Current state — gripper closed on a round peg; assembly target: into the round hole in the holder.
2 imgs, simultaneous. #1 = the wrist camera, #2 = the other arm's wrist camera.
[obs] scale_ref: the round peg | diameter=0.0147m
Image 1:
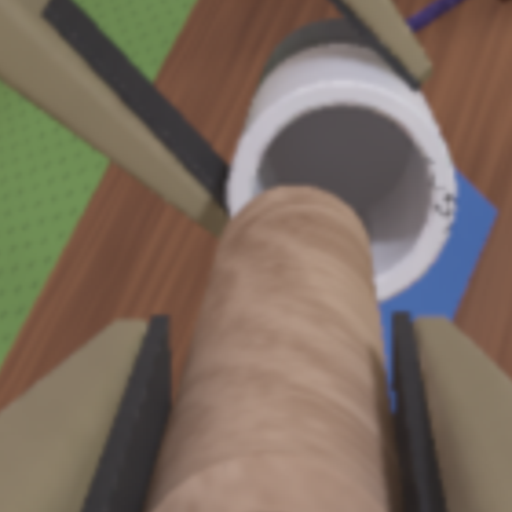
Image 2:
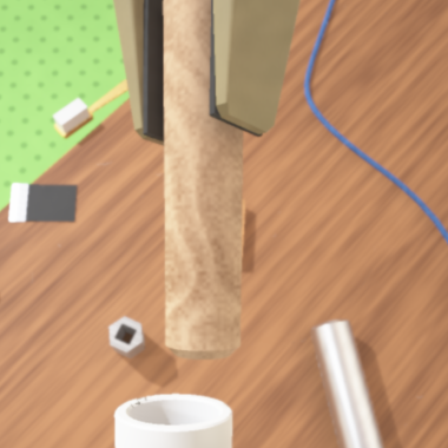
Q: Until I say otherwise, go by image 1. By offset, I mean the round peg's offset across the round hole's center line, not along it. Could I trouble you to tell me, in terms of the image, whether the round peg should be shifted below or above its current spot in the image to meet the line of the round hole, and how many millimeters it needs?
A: Above, 3.5 mm
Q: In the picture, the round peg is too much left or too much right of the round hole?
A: Too much left
